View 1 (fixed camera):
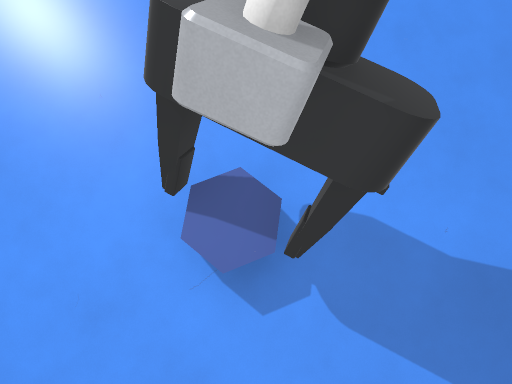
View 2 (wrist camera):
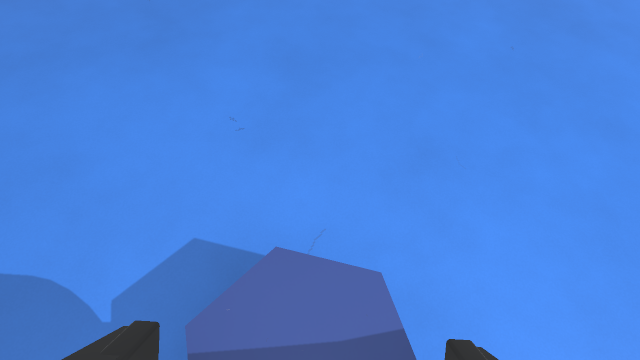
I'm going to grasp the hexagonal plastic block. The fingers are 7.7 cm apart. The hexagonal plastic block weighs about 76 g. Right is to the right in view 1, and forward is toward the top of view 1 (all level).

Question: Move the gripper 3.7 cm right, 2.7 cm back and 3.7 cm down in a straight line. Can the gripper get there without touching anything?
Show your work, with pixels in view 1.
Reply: Path of the gripper's tip: (233, 216) to (285, 259)
Height above the table: 2.8 cm to -0.9 cm
After 0.6 cm, a finger hits the hexagonal plastic block at (193, 187).
Answer: No
